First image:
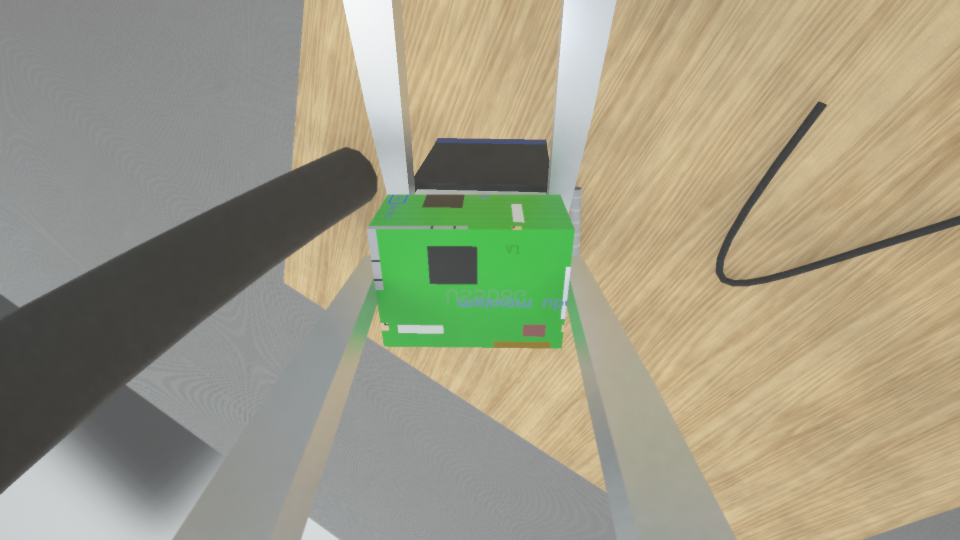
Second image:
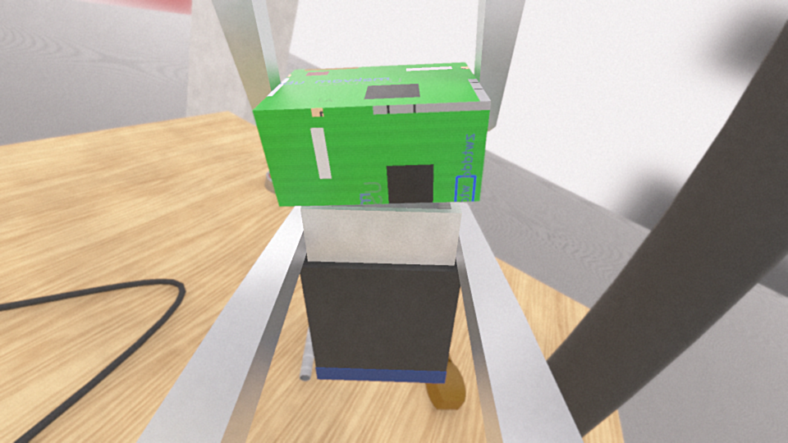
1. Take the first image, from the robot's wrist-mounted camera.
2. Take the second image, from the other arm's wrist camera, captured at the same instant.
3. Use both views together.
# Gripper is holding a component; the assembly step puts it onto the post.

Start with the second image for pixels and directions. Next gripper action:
Tilt the component's tail end 4° right, pivoting on its leading end. Shift the component 0.6 mm right and 8.6 mm to the far side. Then guide it straight on.
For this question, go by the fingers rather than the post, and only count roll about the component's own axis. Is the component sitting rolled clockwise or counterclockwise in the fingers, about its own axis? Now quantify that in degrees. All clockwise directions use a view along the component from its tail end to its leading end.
0°
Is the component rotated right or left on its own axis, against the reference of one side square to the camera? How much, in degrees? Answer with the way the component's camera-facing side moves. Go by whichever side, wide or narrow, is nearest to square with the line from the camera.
Left, 5°
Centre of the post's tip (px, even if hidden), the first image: [476, 257]
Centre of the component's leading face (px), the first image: [474, 250]
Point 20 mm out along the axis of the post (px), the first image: [471, 286]
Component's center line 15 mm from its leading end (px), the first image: [472, 271]
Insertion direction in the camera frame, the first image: [0.09, -0.52, 0.85]
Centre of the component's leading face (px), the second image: [381, 170]
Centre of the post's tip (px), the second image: [383, 184]
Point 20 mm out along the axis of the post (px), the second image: [383, 131]
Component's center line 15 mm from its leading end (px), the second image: [378, 126]
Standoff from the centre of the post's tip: 9.7 mm
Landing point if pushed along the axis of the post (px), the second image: [381, 196]
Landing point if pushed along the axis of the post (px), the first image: [476, 237]
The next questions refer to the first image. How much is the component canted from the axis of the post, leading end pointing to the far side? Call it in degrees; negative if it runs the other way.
3
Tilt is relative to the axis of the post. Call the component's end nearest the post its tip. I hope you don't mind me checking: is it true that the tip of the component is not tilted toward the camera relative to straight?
Yes
